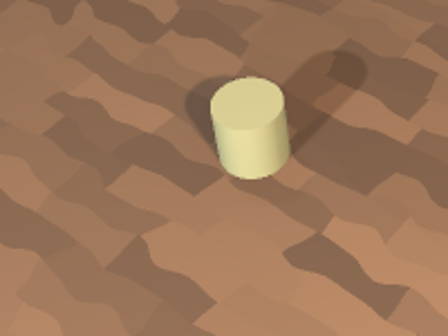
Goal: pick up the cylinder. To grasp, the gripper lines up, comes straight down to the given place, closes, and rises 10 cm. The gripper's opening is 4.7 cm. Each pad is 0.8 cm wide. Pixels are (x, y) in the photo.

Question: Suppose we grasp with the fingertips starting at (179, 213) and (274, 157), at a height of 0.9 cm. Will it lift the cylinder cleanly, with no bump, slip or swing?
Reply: No.
